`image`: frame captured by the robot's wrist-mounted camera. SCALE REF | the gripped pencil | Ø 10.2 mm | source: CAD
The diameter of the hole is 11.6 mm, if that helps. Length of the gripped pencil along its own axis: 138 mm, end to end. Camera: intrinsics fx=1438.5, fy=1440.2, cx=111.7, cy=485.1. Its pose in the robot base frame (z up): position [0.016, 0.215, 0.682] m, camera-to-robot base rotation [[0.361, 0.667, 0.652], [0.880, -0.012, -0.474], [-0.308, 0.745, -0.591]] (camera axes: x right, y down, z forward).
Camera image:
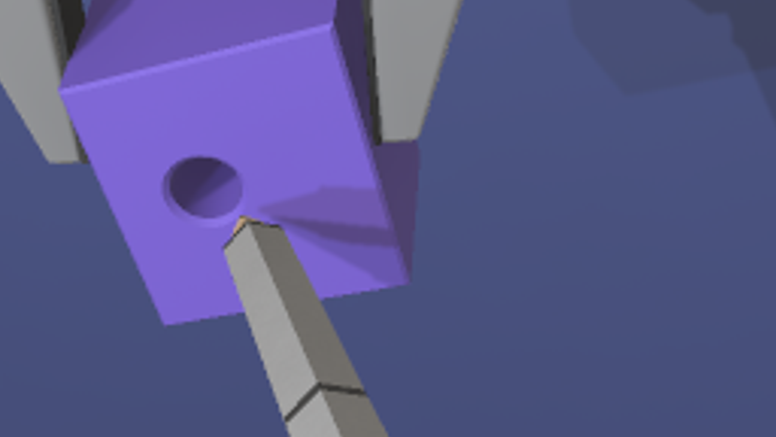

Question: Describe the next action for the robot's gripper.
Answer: Tilt the gripped pencil's tail end 9.6° to the left and 23.2° away from the viewer, pivoting on its leading end. Move the gripped pencil 6.6 mm to the left. Then guide it straight in.
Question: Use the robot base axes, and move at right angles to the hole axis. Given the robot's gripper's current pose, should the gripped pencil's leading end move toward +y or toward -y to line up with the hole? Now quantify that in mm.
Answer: -y, 5.9 mm
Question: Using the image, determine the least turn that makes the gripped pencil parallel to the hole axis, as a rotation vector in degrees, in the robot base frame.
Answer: [20, 15, -2]
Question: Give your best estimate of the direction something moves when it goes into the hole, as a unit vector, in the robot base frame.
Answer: [0.00, -0.14, -0.99]
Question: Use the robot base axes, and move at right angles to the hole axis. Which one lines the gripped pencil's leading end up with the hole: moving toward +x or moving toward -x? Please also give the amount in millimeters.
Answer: -x, 2.8 mm
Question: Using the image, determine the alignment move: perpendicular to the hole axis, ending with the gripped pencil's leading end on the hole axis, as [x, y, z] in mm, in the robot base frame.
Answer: [-2.8, -5.9, 0.8]
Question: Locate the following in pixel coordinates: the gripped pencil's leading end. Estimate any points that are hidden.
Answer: [242, 218]
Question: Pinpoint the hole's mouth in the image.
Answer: [204, 192]
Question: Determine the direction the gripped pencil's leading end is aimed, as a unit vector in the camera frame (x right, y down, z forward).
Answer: [-0.04, -0.45, 0.89]
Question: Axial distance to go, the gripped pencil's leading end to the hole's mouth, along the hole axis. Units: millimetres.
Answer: 4.9 mm
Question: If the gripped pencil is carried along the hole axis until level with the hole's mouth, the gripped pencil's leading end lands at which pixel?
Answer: [246, 199]
